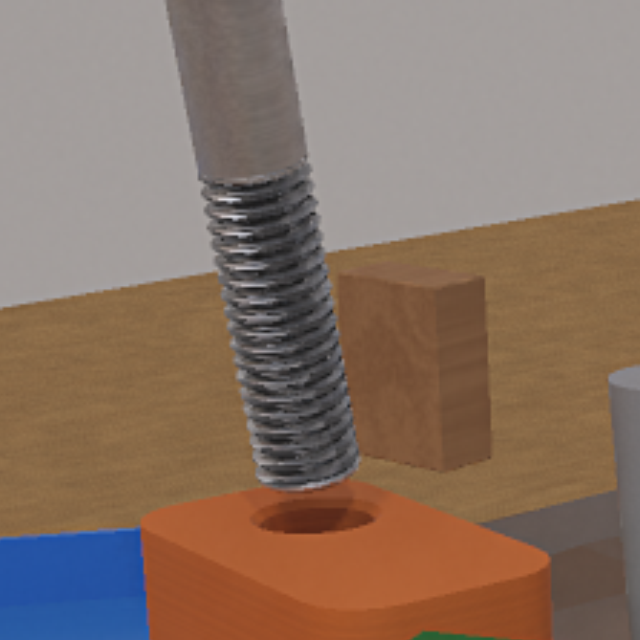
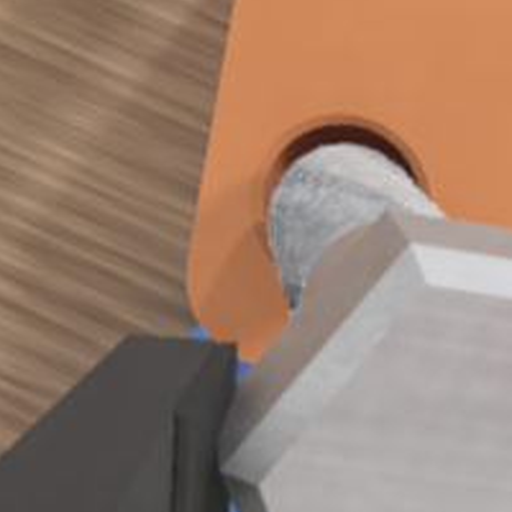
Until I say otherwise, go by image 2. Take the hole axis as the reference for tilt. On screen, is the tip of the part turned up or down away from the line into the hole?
down
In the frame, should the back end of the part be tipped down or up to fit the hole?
down
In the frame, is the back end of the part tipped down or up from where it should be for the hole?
up
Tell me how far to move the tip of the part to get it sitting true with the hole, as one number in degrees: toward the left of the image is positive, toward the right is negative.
-11°
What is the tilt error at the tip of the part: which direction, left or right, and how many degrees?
Left, 11°
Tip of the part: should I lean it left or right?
Right.
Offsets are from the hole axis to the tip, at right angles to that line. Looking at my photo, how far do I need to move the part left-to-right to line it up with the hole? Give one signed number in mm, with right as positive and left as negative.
-1.3 mm
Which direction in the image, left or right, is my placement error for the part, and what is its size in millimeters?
Right, 1.3 mm
